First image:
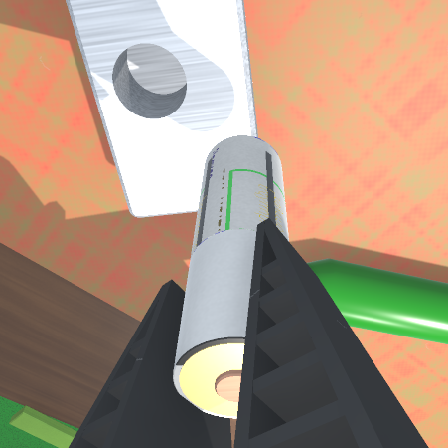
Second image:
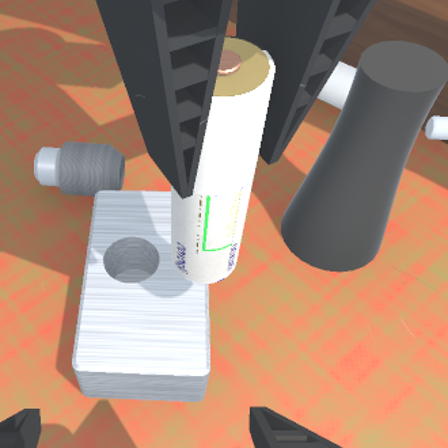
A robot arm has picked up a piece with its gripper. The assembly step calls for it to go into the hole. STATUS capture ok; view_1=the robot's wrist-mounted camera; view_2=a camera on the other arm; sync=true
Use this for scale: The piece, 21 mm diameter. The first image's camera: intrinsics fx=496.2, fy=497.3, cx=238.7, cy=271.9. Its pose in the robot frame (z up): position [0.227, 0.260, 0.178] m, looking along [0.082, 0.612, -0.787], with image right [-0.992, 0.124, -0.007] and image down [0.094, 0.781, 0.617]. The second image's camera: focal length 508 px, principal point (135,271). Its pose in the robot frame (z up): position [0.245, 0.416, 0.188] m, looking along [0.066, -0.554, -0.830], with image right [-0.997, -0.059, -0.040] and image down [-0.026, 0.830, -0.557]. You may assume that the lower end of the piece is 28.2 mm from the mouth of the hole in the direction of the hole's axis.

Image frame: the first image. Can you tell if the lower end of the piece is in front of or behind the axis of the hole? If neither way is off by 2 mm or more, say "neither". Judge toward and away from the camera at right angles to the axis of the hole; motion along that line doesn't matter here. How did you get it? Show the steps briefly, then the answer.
The first image: leading end at (243,171), hole at (149,82)
The second image: leading end at (203,256), hole at (131,259)
Let g be the gap along the axis, d the offset away from the first image's camera, and s the offset to the right in the first image
s ≈ 30.5 mm
In the first image it looks 8.1 mm out along the axis: 0.34 g + 0.9 d - 0.26 s = 8.1
In the second image it looks -0.9 mm out along the axis: 0.58 g - 0.71 d - 0.39 s = -0.9
Solving: g = 27.9 mm, d = 7.3 mm
Answer: Behind

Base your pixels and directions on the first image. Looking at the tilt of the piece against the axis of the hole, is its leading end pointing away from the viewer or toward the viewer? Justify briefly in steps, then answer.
If it were straight, the piece would be seen about 27° from end-on
It's seen about 29° from end-on
Its back end leans 29 - 27 = 2° away from the viewer, so its leading end points toward the viewer
Answer: Toward

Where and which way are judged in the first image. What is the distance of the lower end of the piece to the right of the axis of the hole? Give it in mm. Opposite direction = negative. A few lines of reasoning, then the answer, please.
Leading end at (243,171), hole at (149,82)
Gap along the axis ≈ 28.2 mm
Pushed straight in, it lands at (243,130)
Its miss has a component of 100.9 px to the right
Scale that way ≈ 3.31 px/mm
Offset = 100.9 / 3.31 = 30.5 mm
Answer: 30.5
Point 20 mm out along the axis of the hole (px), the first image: (138,106)
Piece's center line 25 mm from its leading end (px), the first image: (241,224)
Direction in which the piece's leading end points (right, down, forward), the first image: [0.02, -0.64, 0.76]
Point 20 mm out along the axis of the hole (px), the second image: (128,227)
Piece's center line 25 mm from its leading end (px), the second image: (208,206)
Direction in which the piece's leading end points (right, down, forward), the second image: [0.06, 0.53, 0.85]
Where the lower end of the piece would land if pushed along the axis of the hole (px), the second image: (198,301)
